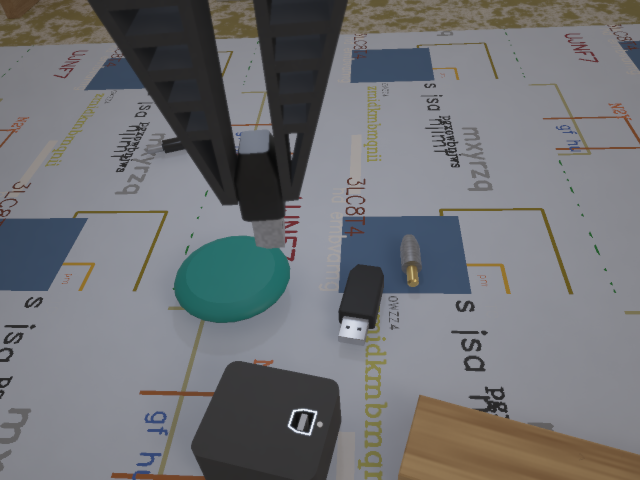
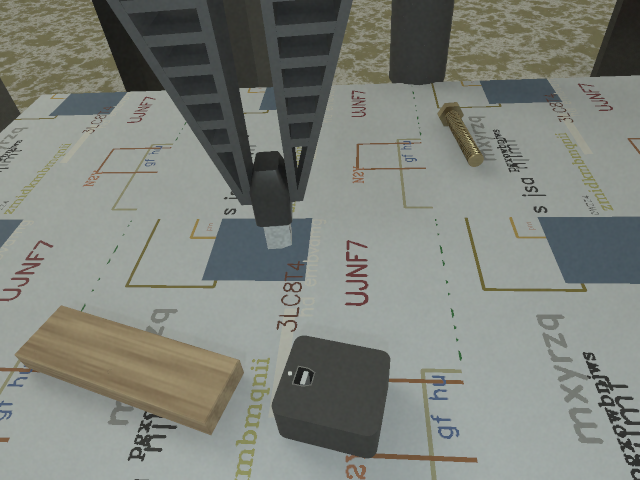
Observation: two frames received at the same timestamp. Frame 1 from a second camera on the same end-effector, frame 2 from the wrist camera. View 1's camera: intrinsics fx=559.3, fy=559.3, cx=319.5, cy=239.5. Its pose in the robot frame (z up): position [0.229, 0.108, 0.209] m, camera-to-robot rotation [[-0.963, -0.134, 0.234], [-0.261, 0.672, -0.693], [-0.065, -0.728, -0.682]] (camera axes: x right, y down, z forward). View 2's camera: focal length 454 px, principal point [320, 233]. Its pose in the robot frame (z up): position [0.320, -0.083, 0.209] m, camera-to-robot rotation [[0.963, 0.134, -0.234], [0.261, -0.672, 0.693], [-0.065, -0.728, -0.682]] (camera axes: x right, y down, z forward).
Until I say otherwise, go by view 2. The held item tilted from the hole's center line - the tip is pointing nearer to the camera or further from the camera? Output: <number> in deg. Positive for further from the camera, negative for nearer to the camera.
0.0

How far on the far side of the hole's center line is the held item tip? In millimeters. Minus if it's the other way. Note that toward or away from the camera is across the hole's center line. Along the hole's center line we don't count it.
-2.7

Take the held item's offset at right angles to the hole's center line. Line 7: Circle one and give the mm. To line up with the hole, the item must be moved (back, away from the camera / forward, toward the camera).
Back, away from the camera, 2.7 mm

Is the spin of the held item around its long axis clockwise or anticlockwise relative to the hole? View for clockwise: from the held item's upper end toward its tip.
anticlockwise

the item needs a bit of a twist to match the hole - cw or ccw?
cw
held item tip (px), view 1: [271, 238]
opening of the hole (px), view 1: [302, 420]
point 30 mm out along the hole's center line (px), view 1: [294, 374]
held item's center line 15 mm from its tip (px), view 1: [263, 192]
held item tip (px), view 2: [280, 240]
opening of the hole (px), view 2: [304, 376]
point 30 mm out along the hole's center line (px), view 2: [297, 338]
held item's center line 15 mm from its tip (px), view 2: [273, 202]
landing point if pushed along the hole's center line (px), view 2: [305, 382]
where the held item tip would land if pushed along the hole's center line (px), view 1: [300, 414]

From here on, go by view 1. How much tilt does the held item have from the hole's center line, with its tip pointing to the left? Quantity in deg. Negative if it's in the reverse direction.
0.0
